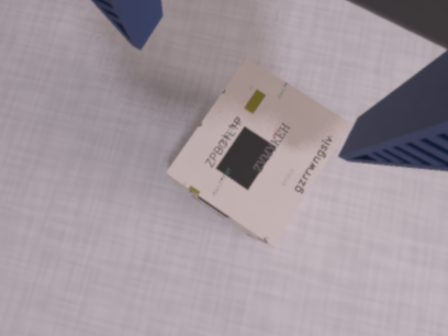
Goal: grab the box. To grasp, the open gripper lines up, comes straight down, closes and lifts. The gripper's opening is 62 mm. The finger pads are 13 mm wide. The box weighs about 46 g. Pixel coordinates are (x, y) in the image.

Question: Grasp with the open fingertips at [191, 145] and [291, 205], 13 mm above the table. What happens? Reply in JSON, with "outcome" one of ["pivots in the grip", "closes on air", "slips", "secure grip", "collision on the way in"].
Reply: {"outcome": "secure grip"}
